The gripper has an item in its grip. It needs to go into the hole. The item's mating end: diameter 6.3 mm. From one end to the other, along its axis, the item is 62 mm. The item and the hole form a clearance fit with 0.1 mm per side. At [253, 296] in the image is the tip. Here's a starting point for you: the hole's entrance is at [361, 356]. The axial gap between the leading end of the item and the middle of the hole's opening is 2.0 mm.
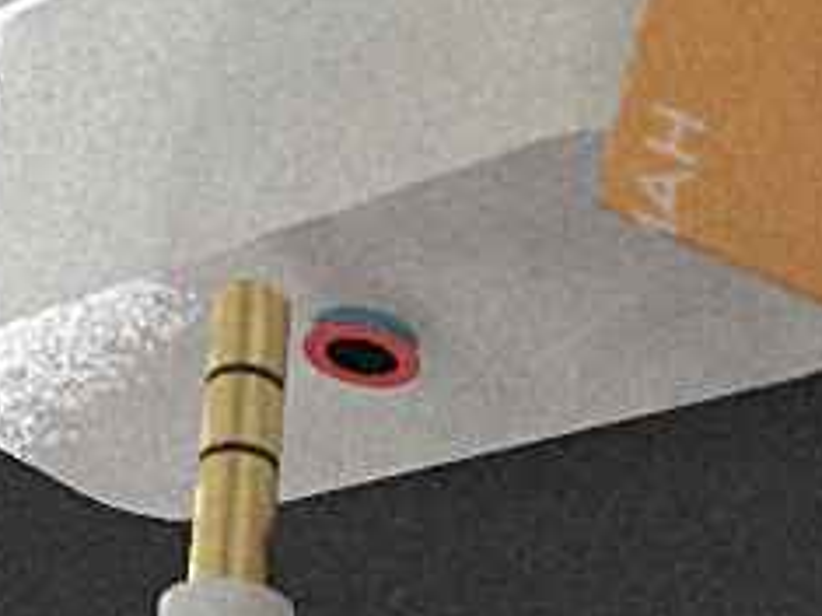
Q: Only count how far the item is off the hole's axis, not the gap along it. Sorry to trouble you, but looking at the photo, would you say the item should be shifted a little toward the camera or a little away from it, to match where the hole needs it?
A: away
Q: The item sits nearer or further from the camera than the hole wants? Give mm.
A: Nearer, 9.4 mm.
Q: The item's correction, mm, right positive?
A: 9.9 mm
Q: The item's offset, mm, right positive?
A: -9.9 mm
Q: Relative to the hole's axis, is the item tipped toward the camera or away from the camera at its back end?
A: toward
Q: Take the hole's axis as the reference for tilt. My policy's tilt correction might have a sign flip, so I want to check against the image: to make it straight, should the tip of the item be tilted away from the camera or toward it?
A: The tip should be tilted toward the camera.
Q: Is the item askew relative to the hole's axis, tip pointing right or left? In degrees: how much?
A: left, 5 deg
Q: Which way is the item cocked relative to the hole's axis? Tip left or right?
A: left
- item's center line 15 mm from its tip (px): [241, 447]
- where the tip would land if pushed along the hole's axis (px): [257, 275]
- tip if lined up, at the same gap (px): [357, 376]
